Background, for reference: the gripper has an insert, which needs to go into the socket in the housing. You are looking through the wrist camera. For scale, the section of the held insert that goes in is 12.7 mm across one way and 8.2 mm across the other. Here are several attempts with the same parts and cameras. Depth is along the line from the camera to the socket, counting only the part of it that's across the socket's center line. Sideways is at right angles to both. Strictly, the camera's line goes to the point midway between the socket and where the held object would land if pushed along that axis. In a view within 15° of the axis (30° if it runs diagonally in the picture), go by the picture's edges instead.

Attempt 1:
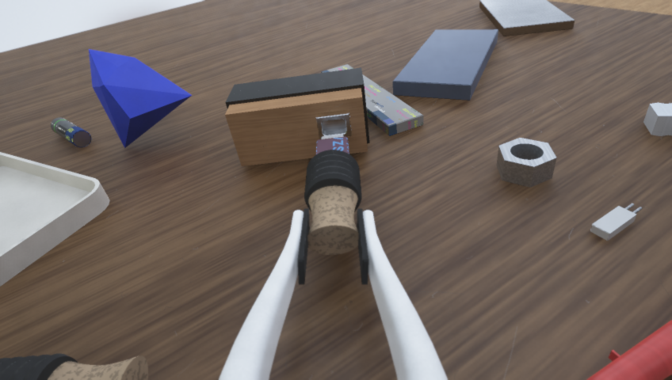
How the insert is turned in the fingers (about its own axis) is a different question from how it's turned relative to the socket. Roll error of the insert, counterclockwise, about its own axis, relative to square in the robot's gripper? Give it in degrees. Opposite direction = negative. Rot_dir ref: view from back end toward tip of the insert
8
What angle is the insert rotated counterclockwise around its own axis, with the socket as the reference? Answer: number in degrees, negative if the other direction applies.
0
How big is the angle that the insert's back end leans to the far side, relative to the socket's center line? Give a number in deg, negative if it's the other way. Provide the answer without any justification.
0
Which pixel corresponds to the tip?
(333, 140)

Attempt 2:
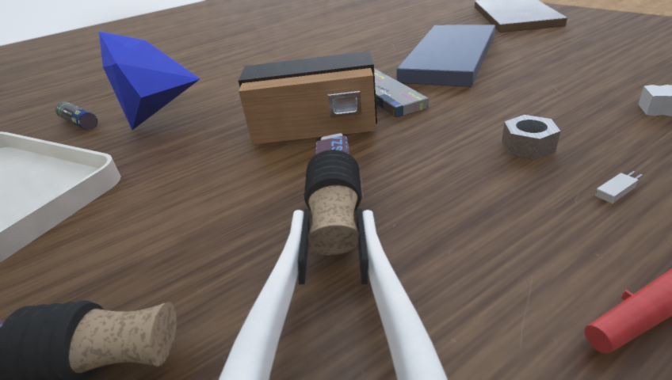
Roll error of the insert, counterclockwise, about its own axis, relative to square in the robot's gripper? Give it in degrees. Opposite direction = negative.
13
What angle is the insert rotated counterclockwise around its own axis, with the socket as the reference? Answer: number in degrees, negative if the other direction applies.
7
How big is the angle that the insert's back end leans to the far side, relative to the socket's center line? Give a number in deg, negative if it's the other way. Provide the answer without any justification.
1
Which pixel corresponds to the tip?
(332, 140)

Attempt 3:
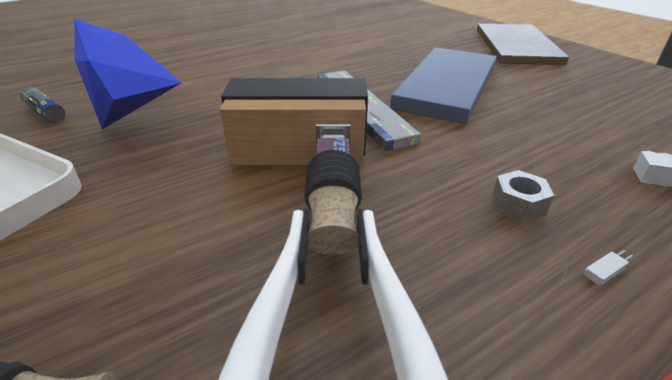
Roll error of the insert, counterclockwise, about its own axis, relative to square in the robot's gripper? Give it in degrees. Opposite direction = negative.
0
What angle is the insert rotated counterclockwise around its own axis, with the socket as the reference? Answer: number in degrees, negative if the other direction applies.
0
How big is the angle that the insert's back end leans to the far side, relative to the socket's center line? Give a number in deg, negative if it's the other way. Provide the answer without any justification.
0
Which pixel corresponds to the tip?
(333, 140)

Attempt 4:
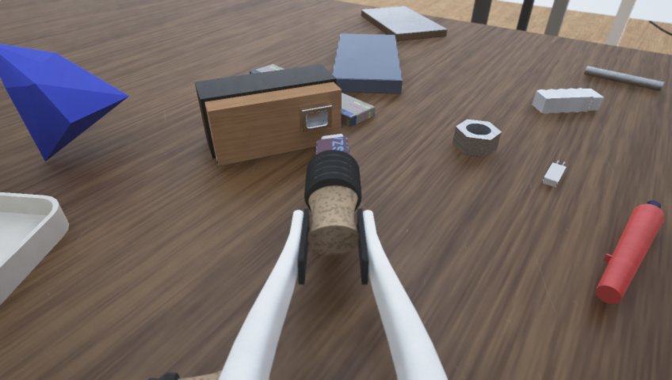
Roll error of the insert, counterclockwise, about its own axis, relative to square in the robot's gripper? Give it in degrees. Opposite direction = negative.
8
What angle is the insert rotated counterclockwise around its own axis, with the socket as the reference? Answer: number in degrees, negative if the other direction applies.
8
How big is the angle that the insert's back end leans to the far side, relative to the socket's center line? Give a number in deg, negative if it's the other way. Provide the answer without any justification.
-13
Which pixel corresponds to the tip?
(333, 140)

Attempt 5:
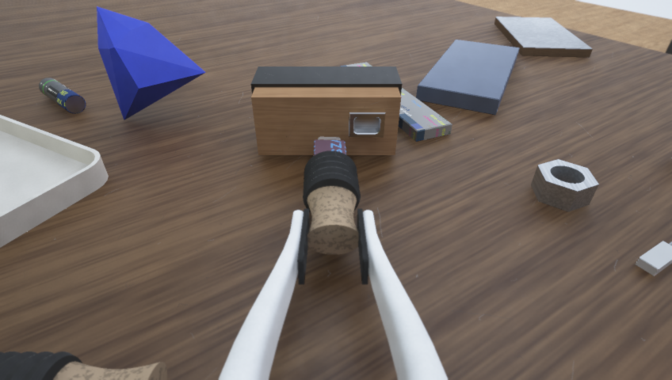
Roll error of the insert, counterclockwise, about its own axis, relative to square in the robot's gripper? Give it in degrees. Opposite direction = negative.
-3
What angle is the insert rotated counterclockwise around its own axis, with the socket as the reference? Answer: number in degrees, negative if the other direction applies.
-3
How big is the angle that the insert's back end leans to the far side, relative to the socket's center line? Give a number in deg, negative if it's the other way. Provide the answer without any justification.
-1
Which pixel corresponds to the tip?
(329, 142)

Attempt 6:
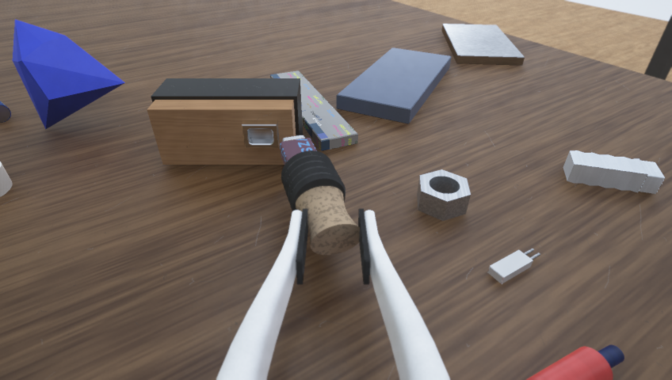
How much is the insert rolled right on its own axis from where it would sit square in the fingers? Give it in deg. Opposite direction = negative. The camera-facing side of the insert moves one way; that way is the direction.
0
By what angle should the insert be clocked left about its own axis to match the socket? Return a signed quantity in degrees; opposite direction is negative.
0
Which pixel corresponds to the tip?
(293, 142)

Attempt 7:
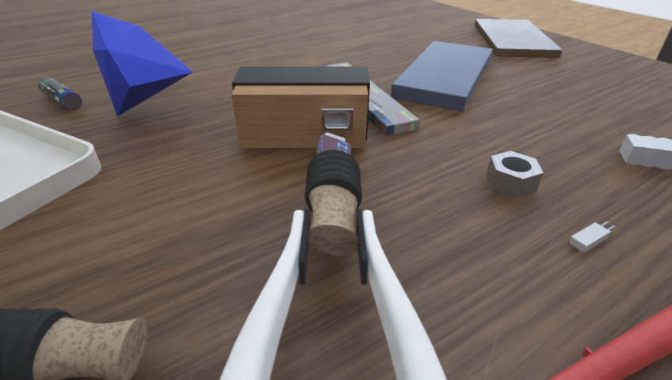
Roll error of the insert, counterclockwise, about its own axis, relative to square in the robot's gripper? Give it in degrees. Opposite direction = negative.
-21
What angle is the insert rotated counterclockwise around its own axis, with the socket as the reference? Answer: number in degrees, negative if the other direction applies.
-21
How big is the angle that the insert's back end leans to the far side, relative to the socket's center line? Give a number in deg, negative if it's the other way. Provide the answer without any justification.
0
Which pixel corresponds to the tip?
(333, 140)

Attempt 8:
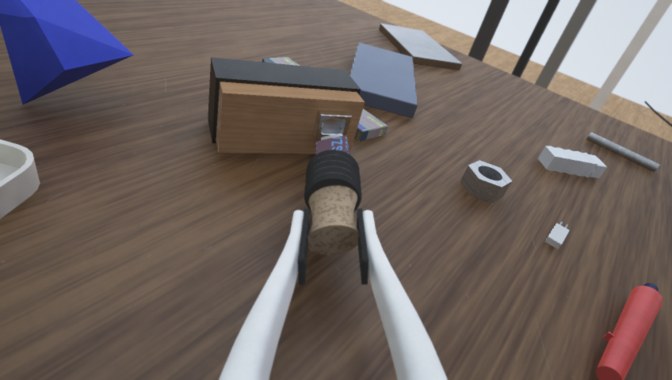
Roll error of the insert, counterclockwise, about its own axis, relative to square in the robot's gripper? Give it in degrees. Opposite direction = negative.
13
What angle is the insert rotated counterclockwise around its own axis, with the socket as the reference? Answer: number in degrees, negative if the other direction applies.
26
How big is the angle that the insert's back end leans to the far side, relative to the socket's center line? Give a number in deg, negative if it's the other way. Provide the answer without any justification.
-12
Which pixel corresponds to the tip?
(332, 140)
